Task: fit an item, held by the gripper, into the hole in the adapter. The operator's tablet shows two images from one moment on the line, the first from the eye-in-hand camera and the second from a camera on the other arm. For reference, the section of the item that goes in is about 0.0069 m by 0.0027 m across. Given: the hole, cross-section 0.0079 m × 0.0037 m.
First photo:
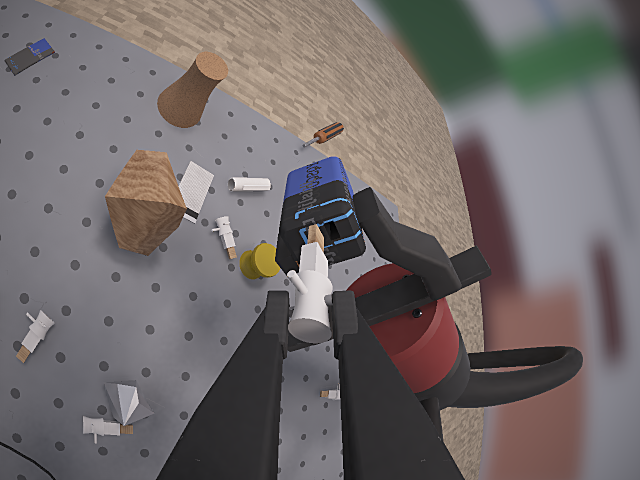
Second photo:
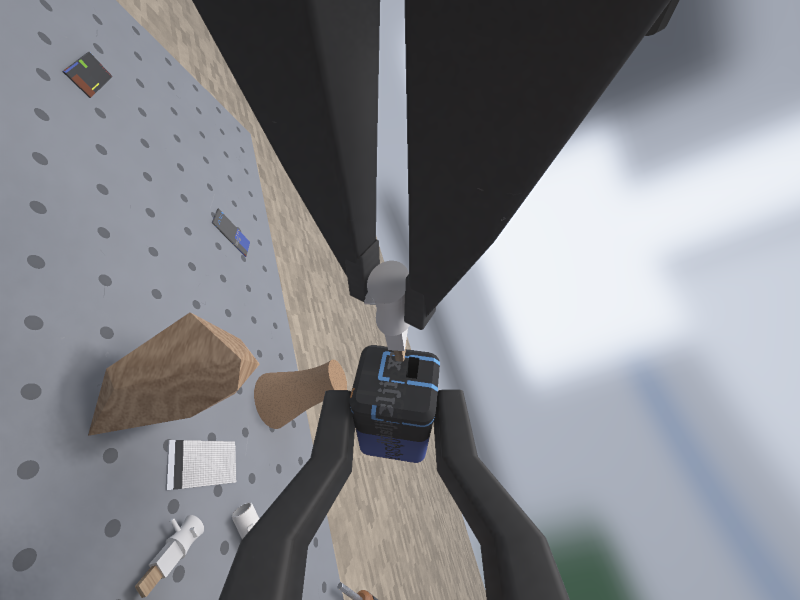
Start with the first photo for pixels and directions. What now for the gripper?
Tilt the item's tail end 4° right and 6° closer to the camera, pivoting on its leading end. Move the item 5 mm right and 2 mm farther from the camera. Then slide it straight in.

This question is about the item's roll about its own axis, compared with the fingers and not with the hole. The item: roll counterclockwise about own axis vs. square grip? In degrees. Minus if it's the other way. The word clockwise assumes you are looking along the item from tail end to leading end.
23
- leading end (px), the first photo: x=316, y=232
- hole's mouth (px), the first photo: x=332, y=230
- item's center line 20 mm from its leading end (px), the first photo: x=313, y=278
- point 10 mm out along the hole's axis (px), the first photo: x=333, y=249
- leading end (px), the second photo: x=401, y=352
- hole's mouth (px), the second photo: x=412, y=367
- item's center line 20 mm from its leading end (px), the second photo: x=395, y=319
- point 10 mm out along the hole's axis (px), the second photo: x=414, y=351
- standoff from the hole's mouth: 3 mm
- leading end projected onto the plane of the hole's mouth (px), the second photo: x=401, y=356
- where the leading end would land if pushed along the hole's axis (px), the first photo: x=316, y=227
